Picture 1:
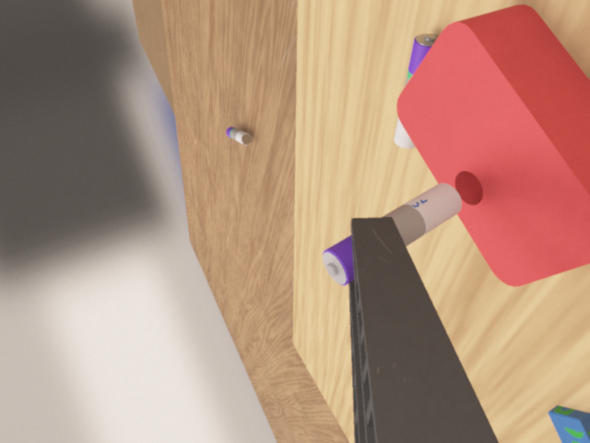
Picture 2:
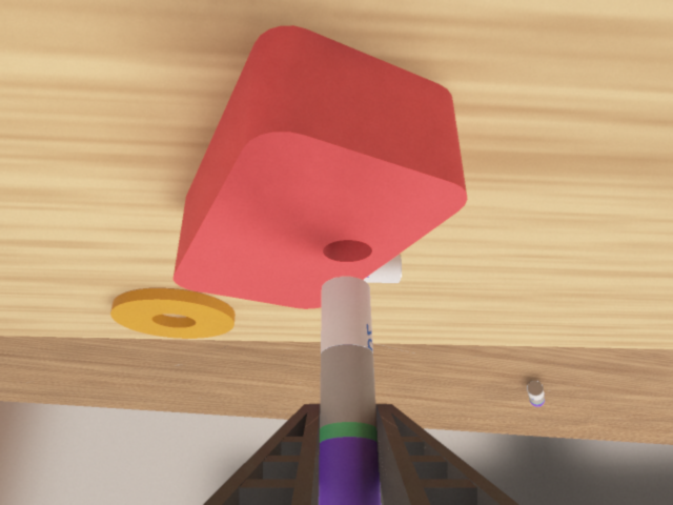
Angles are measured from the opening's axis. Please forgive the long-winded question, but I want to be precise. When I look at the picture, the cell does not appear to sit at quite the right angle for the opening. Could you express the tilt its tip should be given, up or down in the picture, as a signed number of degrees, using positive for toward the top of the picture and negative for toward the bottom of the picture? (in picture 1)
-6°
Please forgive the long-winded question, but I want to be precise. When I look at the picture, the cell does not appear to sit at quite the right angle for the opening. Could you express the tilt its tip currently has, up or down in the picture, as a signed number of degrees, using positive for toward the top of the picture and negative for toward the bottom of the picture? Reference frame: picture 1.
+6°
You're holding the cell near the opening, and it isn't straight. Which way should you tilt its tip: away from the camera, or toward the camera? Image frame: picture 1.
toward
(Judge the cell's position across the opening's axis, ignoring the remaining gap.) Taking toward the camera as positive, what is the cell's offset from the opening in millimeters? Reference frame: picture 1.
1.0 mm
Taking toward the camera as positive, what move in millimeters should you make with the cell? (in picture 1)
-1.0 mm
